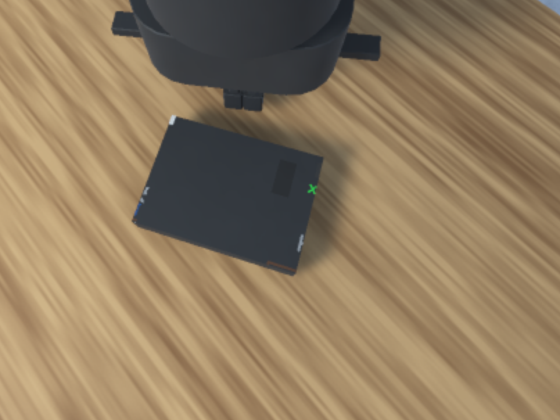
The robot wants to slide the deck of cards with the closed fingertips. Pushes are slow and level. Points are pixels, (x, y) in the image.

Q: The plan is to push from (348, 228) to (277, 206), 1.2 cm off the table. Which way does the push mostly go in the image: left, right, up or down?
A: left

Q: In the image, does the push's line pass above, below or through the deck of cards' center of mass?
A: Through it

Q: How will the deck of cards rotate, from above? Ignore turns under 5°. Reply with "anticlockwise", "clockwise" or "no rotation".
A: no rotation
